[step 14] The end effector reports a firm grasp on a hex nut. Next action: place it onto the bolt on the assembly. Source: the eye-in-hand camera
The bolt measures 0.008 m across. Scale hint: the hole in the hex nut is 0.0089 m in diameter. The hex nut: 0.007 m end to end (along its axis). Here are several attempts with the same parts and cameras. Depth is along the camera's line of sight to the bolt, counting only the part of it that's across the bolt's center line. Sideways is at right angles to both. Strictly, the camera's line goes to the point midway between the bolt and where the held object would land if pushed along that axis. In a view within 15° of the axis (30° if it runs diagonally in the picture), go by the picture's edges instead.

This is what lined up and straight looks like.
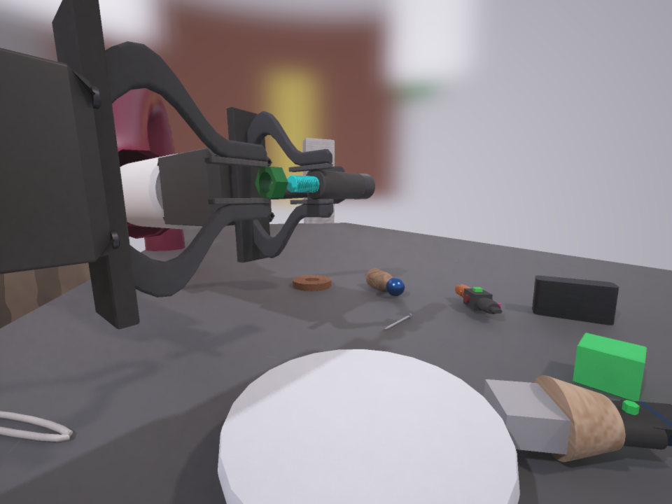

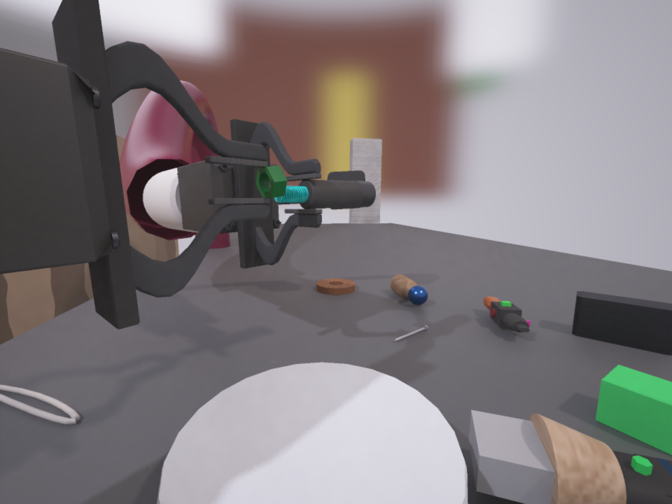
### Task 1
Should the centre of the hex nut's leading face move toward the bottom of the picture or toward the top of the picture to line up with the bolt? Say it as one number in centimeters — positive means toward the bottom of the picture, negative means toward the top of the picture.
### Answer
0.6
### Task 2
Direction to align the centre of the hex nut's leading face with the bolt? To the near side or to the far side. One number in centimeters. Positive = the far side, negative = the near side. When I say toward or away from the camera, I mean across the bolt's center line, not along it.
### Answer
0.6
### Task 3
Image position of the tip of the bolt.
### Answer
(277, 194)
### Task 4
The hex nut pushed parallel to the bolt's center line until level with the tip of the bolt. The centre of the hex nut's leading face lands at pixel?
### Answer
(284, 181)
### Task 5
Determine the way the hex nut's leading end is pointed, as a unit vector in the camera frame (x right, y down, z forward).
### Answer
[0.71, -0.25, 0.66]

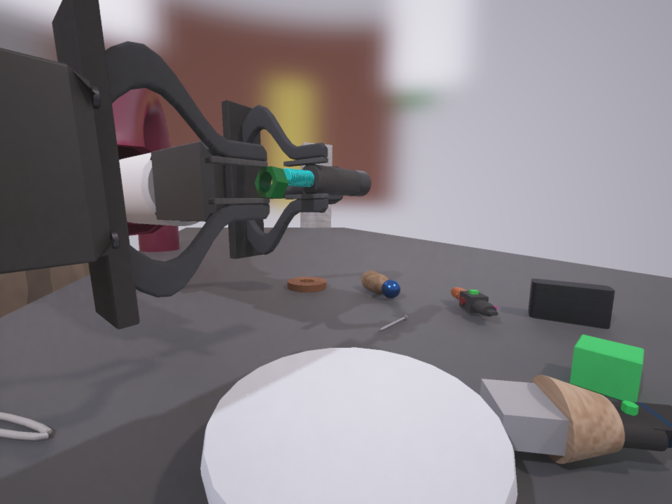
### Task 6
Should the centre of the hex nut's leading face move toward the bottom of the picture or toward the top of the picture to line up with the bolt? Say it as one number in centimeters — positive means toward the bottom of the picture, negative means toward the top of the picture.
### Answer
-0.4
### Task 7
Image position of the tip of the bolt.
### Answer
(285, 176)
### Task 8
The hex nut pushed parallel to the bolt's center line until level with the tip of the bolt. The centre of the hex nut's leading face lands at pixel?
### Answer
(285, 184)
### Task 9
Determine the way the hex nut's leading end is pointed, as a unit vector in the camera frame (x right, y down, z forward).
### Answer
[0.61, -0.04, 0.79]

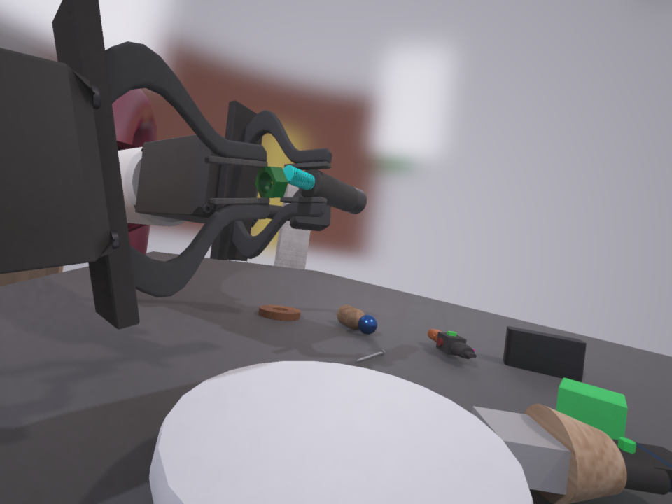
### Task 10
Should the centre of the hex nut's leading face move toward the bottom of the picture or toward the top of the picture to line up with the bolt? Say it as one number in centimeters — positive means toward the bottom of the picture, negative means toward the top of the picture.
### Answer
-0.5
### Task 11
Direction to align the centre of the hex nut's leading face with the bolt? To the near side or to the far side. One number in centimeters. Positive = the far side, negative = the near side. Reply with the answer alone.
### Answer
-0.1
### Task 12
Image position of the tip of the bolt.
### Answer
(287, 173)
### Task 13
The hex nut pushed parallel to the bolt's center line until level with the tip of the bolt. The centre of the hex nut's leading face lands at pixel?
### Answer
(281, 184)
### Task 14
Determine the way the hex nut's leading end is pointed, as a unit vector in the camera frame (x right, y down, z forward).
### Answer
[0.64, -0.14, 0.75]

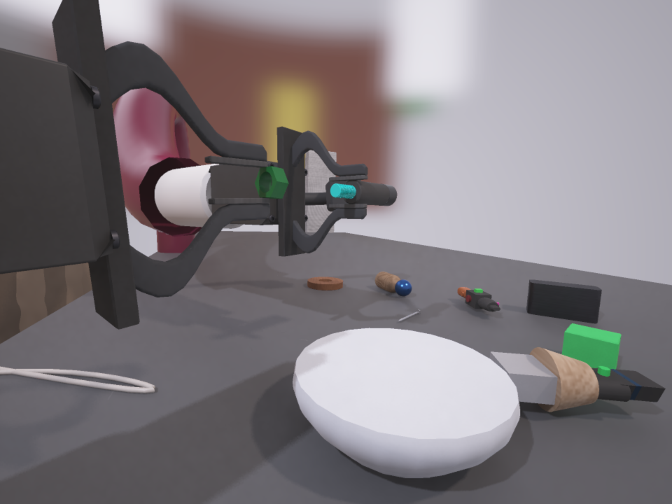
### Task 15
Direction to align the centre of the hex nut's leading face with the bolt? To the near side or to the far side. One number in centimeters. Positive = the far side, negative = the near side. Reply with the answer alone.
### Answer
0.5
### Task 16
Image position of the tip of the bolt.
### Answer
(335, 190)
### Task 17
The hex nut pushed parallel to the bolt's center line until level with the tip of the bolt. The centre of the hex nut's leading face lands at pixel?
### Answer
(342, 190)
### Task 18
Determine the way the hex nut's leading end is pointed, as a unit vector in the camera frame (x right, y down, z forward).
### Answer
[0.62, -0.04, 0.78]
